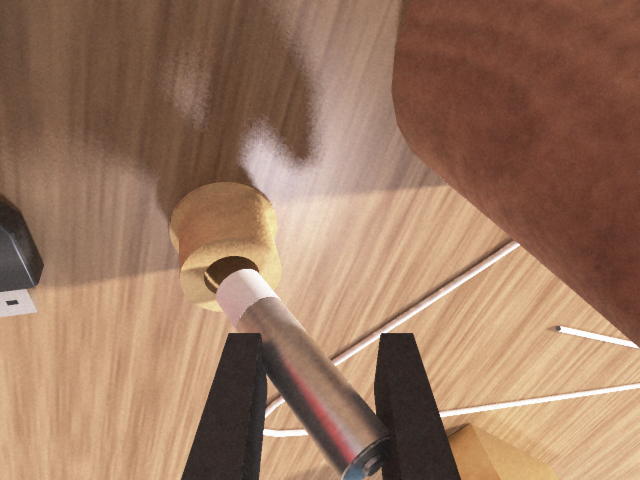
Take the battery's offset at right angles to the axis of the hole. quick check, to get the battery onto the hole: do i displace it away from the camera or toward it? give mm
toward the camera, 1 mm

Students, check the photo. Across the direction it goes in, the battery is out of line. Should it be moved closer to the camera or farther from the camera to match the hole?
Closer

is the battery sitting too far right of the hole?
yes

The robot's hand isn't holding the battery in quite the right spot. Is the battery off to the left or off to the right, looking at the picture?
It's off to the right.

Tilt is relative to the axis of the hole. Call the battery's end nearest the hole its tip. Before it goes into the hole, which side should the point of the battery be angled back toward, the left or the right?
It should be angled back toward the right.

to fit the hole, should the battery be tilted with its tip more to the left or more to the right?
right

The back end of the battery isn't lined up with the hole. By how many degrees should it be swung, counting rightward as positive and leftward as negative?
-20°
